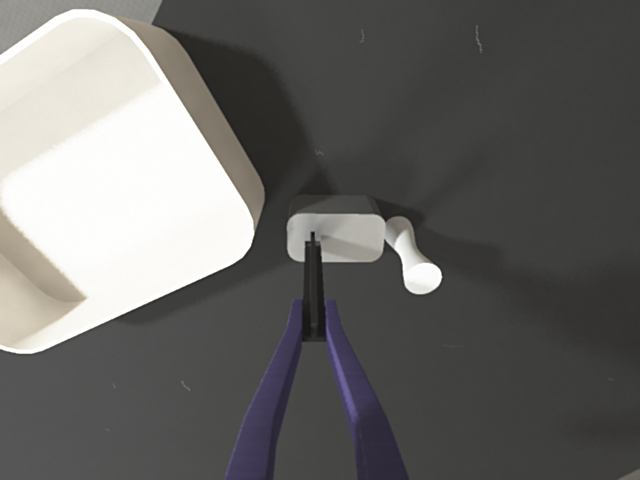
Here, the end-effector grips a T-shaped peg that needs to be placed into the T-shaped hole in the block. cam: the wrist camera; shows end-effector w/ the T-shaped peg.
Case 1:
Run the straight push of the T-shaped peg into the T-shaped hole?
Yes. It's lined up and straight, so push it straight in.

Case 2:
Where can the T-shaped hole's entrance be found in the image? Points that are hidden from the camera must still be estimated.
(312, 239)

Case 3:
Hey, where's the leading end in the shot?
(313, 243)

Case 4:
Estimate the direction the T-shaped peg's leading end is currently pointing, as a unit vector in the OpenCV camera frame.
[-0.01, -0.46, 0.89]

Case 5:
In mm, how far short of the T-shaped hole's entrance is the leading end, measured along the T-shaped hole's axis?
6.0 mm

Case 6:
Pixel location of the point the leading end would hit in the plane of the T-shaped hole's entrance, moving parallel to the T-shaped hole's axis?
(312, 239)

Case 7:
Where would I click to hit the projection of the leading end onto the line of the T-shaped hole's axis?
(313, 243)
